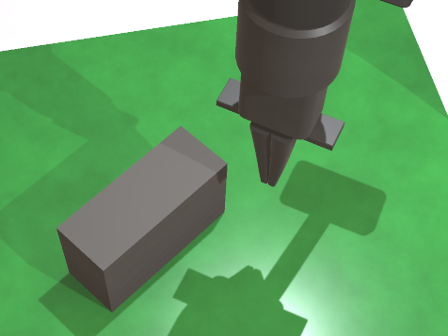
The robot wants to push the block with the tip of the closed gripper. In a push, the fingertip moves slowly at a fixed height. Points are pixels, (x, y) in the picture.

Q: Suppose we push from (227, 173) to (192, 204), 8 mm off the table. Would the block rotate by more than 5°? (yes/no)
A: no
